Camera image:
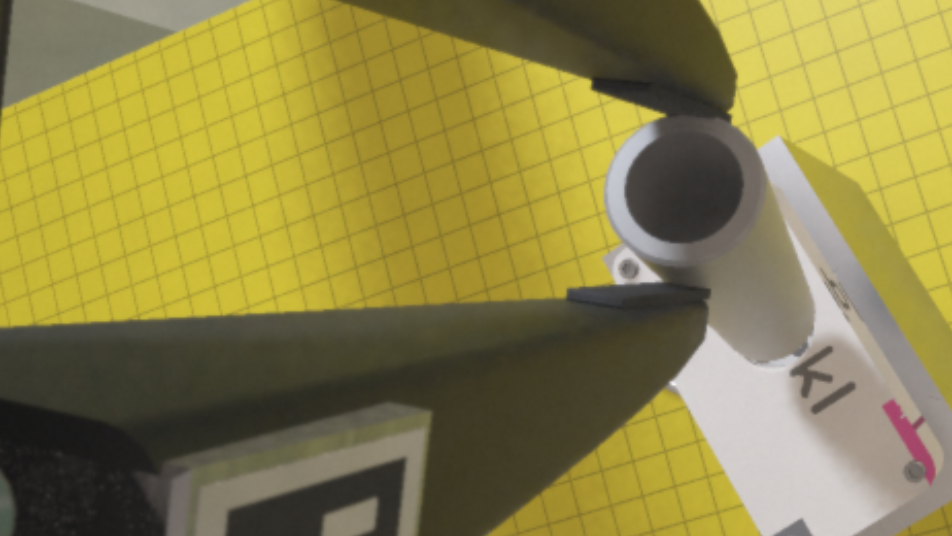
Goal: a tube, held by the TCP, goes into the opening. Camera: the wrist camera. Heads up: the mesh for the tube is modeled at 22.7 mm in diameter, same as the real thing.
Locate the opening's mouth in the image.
(770, 324)

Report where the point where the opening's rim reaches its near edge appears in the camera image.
(812, 321)

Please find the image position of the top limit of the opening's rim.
(767, 281)

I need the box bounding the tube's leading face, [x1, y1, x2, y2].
[718, 266, 815, 361]

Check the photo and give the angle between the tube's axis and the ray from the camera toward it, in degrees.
13.7°

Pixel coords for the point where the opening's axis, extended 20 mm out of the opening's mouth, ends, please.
(745, 327)

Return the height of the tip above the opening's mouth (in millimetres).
26.7 mm

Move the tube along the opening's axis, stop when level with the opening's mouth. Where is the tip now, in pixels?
(798, 311)

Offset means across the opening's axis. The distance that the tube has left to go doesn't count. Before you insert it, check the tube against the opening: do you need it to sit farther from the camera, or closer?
Farther

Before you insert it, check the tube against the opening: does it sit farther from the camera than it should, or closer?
Closer

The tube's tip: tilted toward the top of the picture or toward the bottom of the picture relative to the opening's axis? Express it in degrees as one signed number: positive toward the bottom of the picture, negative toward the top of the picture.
11.6

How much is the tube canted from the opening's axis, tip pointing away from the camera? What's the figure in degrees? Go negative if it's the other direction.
11.0

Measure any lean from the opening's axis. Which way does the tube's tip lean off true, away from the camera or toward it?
Away
